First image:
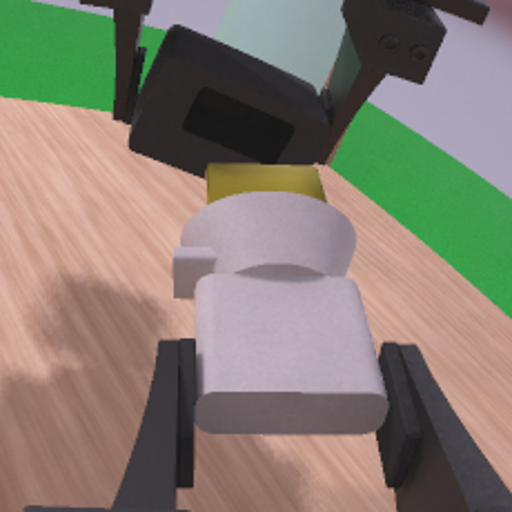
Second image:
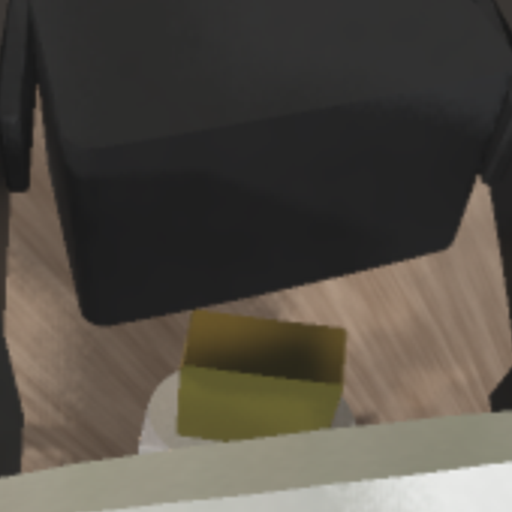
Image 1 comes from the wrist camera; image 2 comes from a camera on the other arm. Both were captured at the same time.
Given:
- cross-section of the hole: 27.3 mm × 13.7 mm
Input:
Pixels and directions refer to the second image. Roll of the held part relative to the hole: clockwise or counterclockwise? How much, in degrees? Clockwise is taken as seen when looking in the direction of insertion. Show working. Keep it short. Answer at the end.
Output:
Across its tip, its midline runs from (189, 336) to (343, 355)
Matched to the hole, that would run from (190, 363) to (338, 329)
So it's rolled about 24° counterclockwise
So: Counterclockwise, 24 degrees
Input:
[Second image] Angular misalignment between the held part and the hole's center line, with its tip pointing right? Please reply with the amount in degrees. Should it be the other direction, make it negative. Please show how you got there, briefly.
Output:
Tip at (266, 346)
30 mm back along its center line: (249, 435)
If it were straight, that would be at (249, 435)
The difference has a component of 0.0 px right
At about 5.73 px/mm, that's 0.0 / 5.73 = 0.0 mm
Its rear end leans asin(0.0 / 30) = 0° that way
So: 0
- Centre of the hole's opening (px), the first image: (239, 127)
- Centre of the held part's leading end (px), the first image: (260, 184)
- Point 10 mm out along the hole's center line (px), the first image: (241, 144)
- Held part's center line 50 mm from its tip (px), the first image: (282, 333)
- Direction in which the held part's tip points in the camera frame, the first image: [0.02, -0.72, 0.70]
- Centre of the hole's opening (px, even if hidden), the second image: (262, 218)
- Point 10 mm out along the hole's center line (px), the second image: (256, 266)
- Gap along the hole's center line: 29.7 mm
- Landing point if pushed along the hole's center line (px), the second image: (288, 221)
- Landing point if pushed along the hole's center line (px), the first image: (251, 128)
